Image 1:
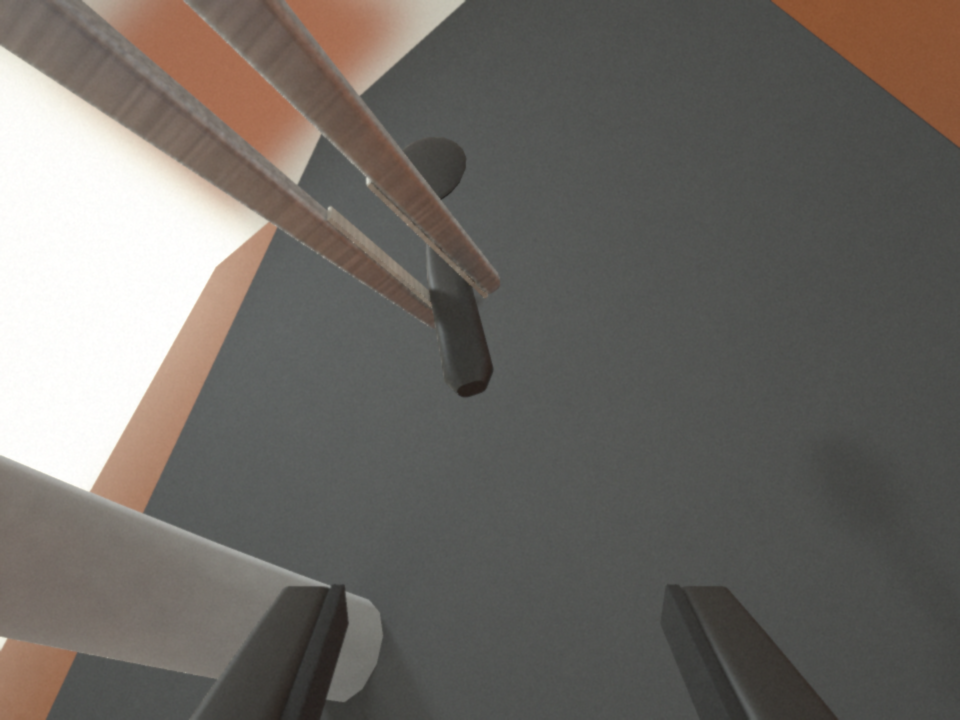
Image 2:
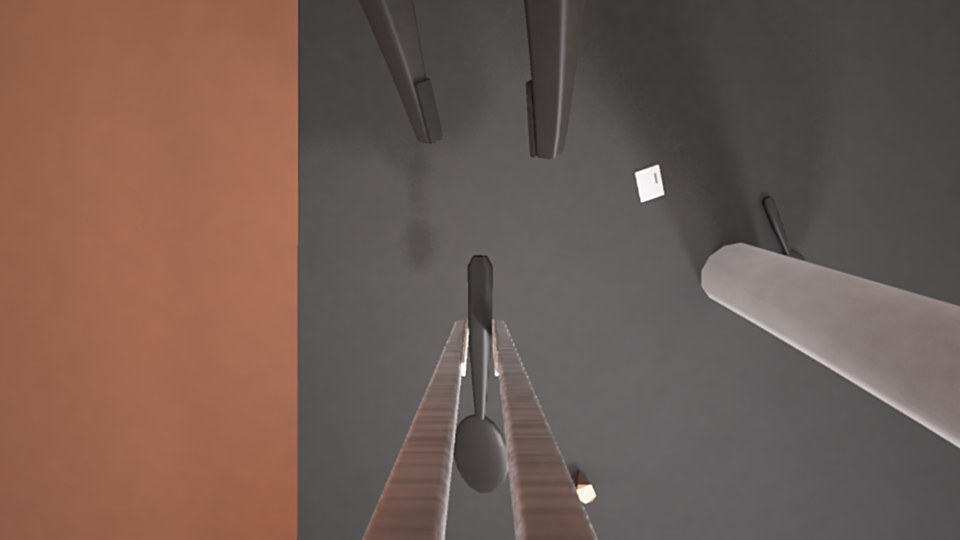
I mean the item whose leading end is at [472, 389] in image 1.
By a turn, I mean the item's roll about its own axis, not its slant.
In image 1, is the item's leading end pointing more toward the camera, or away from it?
toward
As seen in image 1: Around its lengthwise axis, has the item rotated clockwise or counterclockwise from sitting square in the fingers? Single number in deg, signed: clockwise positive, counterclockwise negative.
19
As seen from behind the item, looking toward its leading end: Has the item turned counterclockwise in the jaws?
yes
